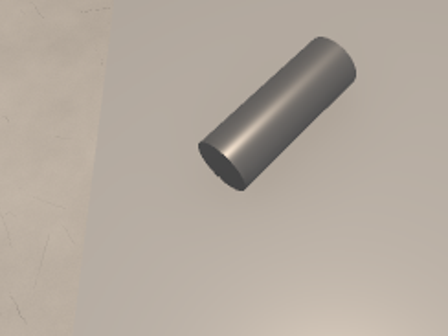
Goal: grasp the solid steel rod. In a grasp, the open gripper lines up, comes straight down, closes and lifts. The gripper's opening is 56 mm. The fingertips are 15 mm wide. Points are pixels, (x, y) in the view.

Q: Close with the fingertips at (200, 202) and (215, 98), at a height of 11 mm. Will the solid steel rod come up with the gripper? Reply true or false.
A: false
